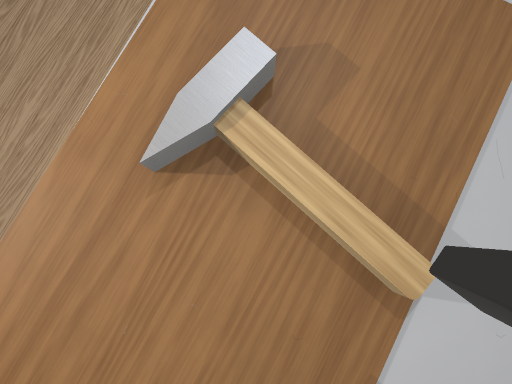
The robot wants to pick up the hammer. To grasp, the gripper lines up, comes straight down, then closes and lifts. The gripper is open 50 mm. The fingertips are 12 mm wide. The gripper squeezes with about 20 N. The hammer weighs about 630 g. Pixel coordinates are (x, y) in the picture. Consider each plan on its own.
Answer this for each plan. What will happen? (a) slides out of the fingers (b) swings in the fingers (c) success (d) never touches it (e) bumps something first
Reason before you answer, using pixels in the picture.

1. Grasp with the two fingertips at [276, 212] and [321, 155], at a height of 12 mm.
Way in: clear.
The fingers overlap it by 10 mm from their tips.
Width at the pads: 26 mm
Once gripped, the pads press on it about 5° from head-on.
Weight: about 630 g
Center of mass: [225, 106], 74 mm horizontally from the middle of where it's gripped
That's more twist than the pads can resist.
Answer: b

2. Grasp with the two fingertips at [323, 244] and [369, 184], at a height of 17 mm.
Way in: clear.
The fingers overlap it by 4 mm from their tips.
Width at the pads: 25 mm
Once gripped, the pads press on it head-on.
Weight: about 630 g
Center of mass: [225, 106], 110 mm horizontally from the middle of where it's gripped
That's more twist than the pads can resist.
Answer: b
